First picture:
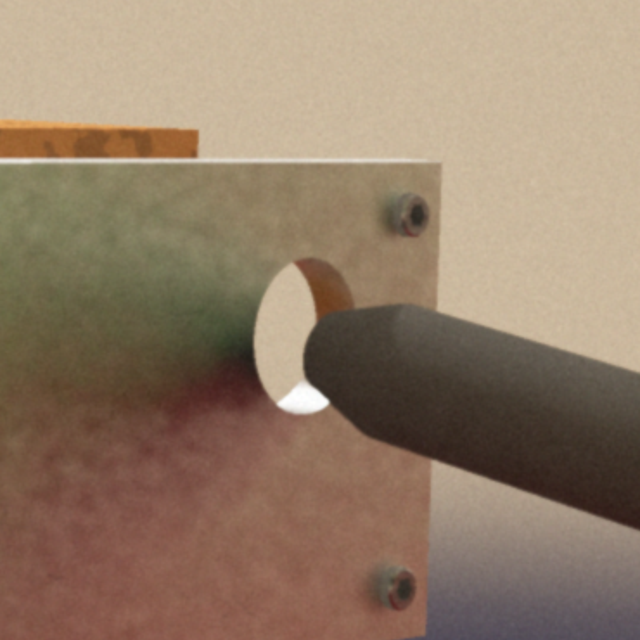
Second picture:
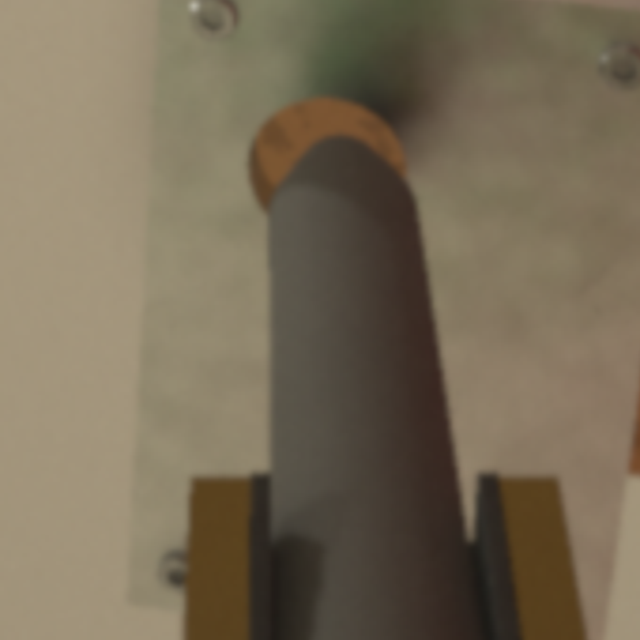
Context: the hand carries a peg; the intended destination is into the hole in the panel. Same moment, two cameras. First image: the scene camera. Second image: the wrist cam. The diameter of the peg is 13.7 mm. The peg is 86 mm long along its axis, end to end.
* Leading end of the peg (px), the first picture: (330, 351)
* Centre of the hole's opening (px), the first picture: (306, 335)
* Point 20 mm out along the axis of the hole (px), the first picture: (466, 353)
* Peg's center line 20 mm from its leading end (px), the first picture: (487, 402)
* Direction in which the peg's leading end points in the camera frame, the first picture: [-0.69, -0.20, 0.70]
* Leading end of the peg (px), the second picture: (339, 172)
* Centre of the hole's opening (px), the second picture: (326, 172)
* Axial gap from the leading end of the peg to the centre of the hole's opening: 2 mm
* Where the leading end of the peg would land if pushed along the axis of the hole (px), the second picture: (342, 162)
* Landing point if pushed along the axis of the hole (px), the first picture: (314, 349)
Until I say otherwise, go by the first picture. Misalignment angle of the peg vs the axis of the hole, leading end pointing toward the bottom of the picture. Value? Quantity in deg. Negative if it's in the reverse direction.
-9
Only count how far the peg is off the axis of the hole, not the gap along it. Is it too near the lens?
No
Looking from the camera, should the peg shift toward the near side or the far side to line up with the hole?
Near side
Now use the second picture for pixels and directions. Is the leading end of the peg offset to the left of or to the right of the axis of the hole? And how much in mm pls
1 mm right
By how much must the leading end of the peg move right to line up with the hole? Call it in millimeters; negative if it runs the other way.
-1
